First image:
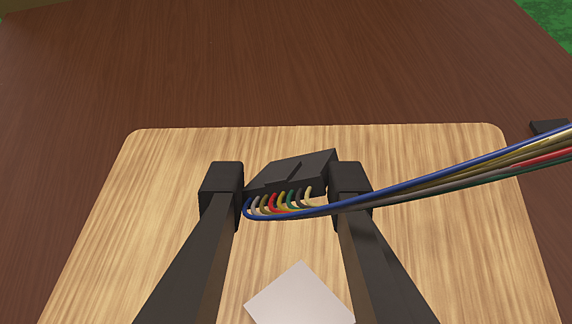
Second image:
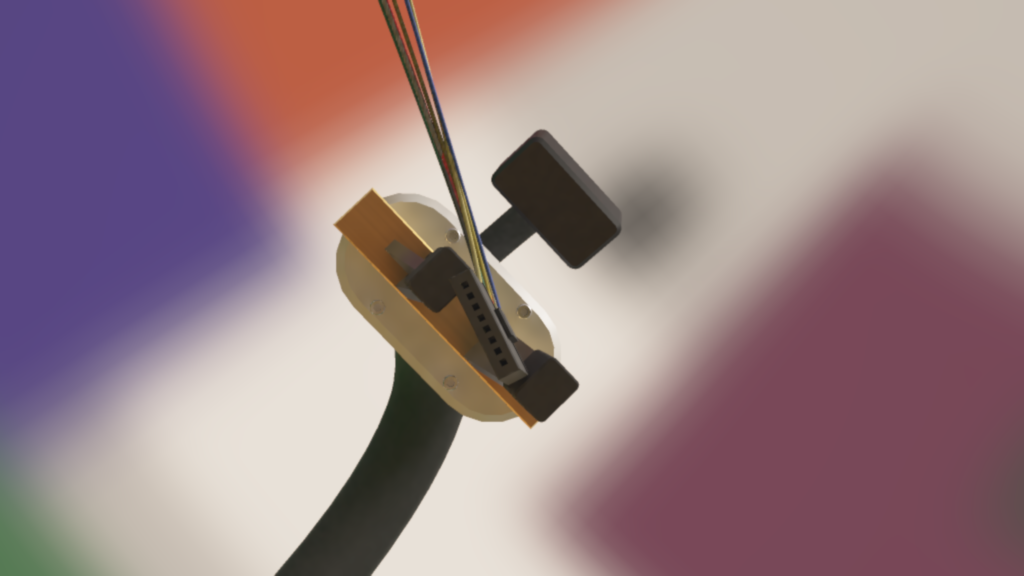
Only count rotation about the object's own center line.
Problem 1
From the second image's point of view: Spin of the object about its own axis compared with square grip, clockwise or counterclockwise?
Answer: clockwise
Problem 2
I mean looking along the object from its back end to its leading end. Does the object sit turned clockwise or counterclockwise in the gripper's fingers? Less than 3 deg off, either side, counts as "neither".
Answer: counterclockwise
